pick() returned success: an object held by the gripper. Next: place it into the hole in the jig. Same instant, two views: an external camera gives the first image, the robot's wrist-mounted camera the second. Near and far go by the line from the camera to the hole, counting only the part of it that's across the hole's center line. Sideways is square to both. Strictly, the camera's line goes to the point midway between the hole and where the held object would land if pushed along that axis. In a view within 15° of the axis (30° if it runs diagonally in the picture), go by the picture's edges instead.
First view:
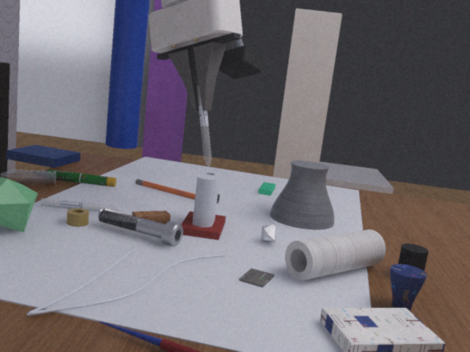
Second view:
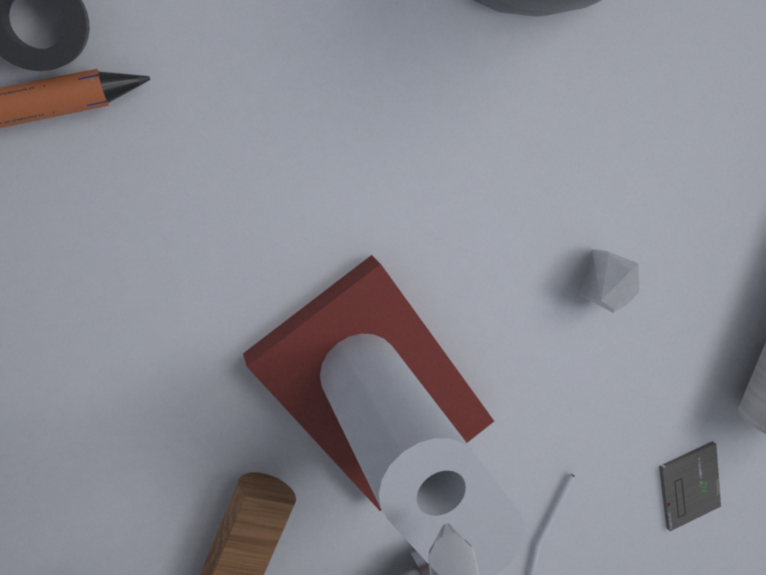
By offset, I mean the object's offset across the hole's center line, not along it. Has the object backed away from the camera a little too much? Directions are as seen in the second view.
Yes
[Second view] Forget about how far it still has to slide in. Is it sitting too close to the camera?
No
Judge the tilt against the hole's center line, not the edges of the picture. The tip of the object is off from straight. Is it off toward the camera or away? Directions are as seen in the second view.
away
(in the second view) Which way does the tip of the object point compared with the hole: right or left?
Right
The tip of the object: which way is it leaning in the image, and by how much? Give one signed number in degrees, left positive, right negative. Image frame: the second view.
-14°
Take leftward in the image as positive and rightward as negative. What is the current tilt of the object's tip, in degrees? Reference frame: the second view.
-14°
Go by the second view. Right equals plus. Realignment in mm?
2.8 mm
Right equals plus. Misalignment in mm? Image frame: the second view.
-2.8 mm
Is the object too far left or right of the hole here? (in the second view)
left
